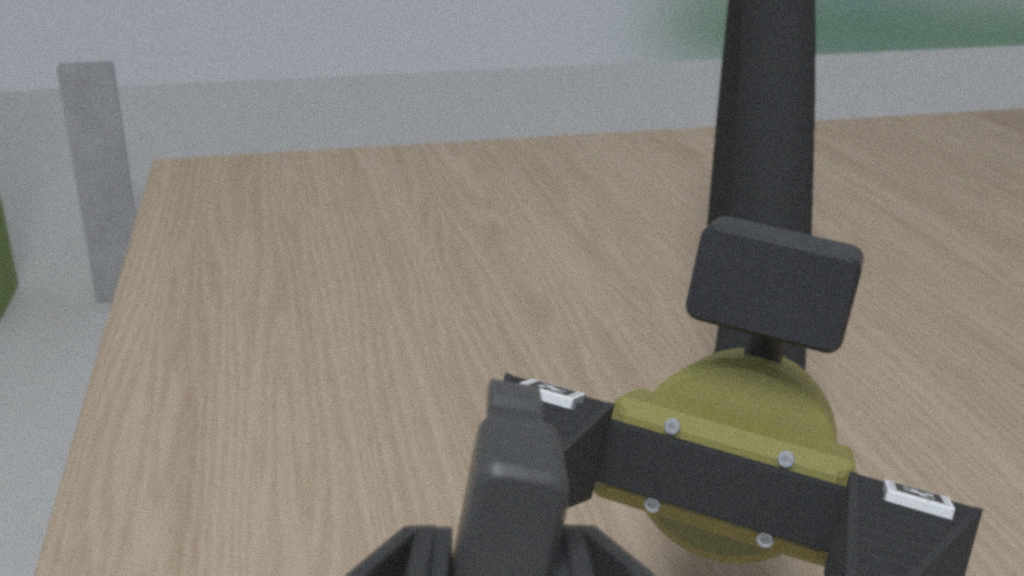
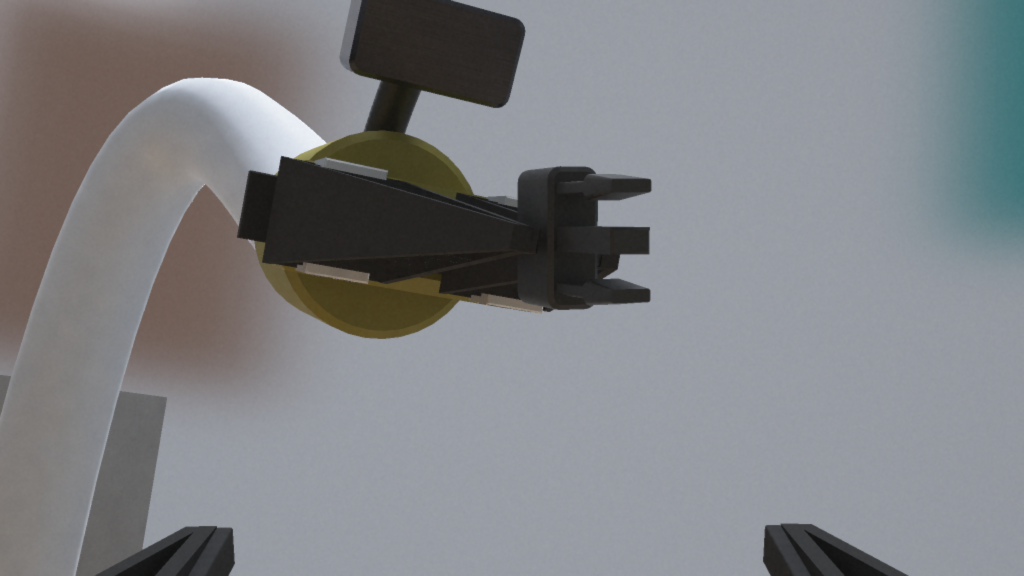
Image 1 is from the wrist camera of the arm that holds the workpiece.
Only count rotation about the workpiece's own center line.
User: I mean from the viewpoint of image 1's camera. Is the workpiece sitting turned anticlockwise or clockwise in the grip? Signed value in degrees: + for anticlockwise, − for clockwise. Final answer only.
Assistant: -11

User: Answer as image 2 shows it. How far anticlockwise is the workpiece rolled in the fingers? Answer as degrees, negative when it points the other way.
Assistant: 11
